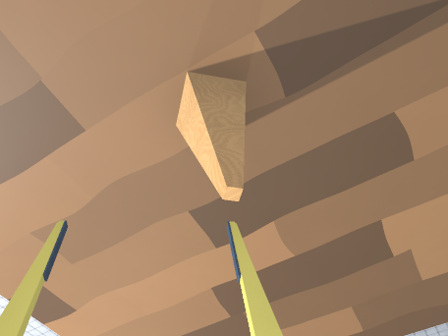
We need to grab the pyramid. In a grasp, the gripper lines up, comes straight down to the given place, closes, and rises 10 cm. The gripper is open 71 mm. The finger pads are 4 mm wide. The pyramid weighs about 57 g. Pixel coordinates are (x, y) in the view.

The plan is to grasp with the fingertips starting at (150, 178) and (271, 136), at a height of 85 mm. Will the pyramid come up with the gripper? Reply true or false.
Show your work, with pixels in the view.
Way in: clear.
The fingers overlap it by 22 mm from their tips.
They meet a corner or a slope.
That's too steep for friction to hold.
Answer: false
